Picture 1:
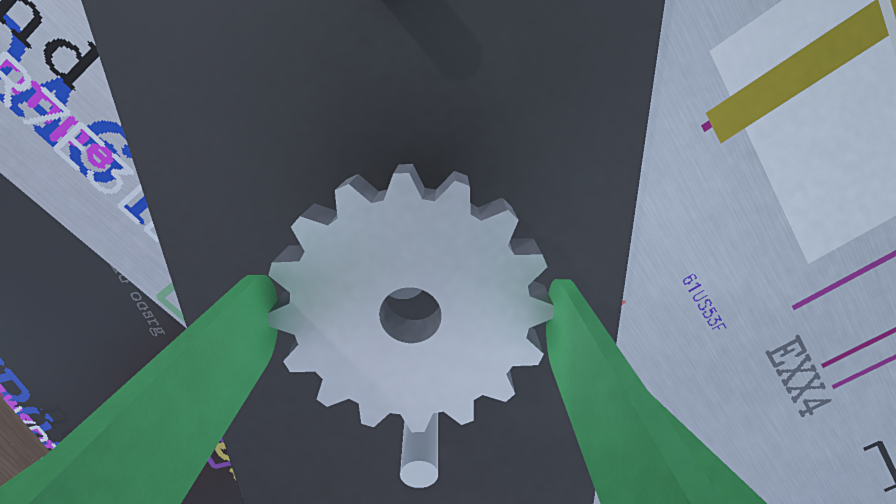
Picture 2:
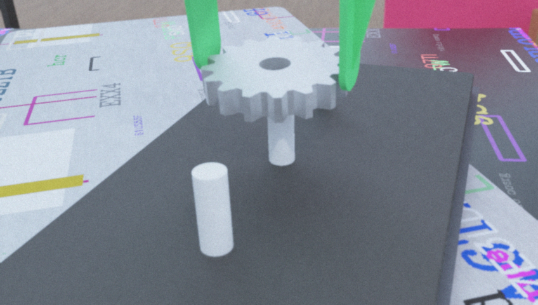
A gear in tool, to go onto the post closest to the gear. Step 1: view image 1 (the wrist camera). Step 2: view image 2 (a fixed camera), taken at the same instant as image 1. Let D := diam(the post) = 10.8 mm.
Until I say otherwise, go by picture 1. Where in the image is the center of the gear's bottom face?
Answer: x=413, y=294
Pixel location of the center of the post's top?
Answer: x=402, y=278
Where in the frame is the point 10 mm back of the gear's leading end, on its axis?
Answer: x=410, y=315
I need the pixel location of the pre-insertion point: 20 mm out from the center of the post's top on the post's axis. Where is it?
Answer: x=395, y=329
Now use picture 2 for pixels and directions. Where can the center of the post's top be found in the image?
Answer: x=280, y=96
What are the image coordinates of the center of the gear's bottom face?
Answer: x=276, y=86
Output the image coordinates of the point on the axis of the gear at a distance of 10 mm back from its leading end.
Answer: x=274, y=64
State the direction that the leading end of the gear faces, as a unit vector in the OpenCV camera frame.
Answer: [0.05, 0.84, 0.54]
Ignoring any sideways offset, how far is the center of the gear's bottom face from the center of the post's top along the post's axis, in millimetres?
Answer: 2.9 mm
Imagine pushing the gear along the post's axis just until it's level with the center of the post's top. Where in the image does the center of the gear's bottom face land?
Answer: x=276, y=93
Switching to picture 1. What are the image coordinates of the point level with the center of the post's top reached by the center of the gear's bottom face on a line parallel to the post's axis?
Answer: x=414, y=288
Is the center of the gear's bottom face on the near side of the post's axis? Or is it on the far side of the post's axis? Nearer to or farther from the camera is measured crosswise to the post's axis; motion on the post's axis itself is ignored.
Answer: far side
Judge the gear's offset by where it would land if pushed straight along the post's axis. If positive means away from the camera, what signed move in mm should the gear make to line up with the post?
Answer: -2.2 mm
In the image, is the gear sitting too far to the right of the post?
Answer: Yes
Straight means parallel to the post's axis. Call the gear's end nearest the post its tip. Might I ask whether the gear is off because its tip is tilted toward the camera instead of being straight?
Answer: No
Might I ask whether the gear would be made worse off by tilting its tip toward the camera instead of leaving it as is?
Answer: No
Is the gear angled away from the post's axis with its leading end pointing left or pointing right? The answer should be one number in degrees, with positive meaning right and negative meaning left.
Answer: 2
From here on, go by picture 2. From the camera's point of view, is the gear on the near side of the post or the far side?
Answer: The far side.
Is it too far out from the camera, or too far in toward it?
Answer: Too far out from the camera, 3.4 mm.
